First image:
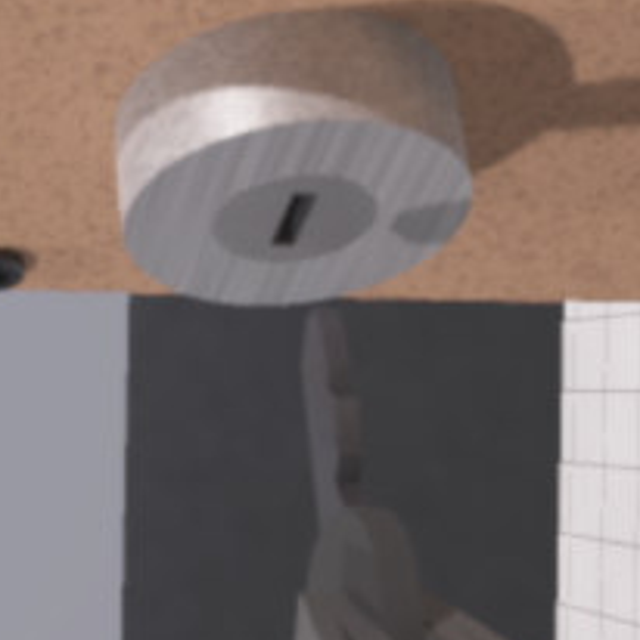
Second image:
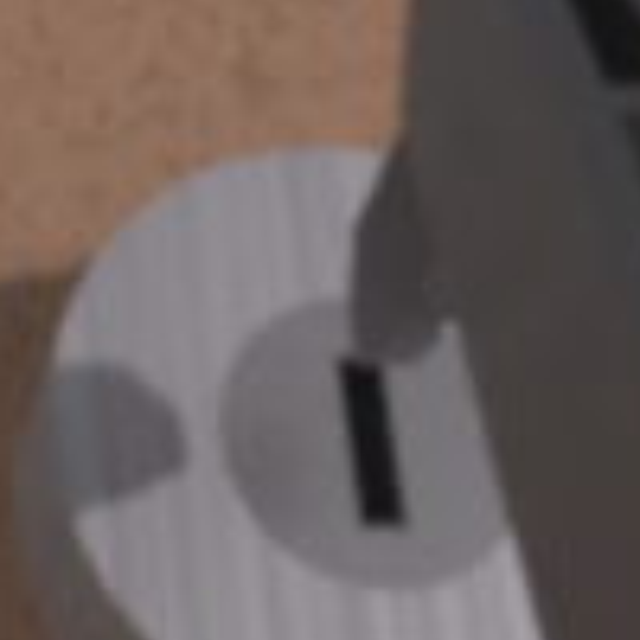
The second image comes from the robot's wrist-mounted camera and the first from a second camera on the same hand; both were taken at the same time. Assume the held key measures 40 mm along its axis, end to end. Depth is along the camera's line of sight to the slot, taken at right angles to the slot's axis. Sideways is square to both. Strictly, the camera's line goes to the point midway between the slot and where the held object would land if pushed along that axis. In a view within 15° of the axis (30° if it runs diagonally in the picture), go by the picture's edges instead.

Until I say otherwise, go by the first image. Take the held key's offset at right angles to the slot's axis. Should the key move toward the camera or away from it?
toward

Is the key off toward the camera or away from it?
away

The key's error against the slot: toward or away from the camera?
Away

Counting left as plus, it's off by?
-1.3 mm

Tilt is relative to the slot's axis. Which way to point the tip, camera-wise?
Away from the camera.
